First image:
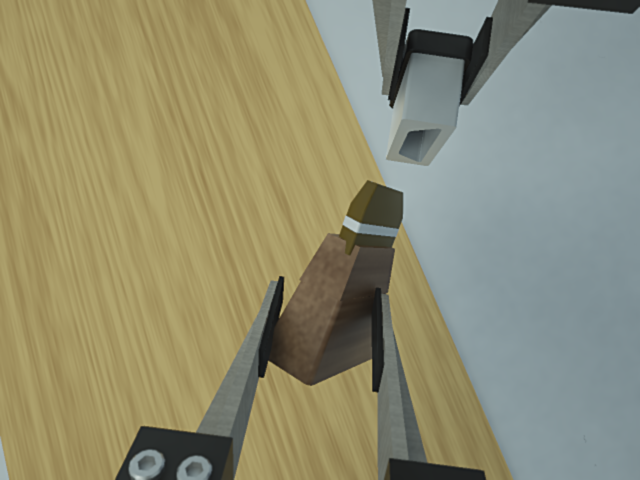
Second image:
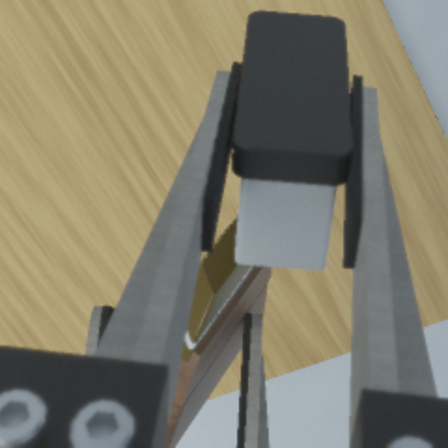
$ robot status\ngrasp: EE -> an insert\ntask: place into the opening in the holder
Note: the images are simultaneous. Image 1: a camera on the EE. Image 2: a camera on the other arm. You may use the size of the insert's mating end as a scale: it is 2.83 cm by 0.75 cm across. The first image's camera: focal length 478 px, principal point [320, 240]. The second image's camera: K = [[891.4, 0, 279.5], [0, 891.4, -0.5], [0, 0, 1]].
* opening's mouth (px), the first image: [416, 145]
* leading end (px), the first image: [384, 185]
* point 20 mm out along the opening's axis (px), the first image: [407, 212]
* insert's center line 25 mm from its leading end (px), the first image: [354, 266]
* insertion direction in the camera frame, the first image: [0.16, -0.98, 0.13]
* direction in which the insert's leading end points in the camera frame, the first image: [0.33, -0.93, -0.15]
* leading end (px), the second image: [234, 244]
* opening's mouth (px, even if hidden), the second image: [283, 189]
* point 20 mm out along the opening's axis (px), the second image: [274, 273]
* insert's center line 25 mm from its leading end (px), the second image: [207, 303]
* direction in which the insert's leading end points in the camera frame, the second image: [0.25, -0.66, -0.71]
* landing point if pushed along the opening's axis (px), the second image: [238, 187]
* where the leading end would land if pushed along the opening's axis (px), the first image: [390, 141]
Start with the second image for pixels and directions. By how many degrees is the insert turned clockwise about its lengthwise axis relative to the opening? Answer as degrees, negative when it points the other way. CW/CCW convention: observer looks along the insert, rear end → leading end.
-27
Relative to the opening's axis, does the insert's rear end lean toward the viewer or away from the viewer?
away
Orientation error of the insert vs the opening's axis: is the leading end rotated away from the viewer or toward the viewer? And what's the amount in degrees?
16° toward
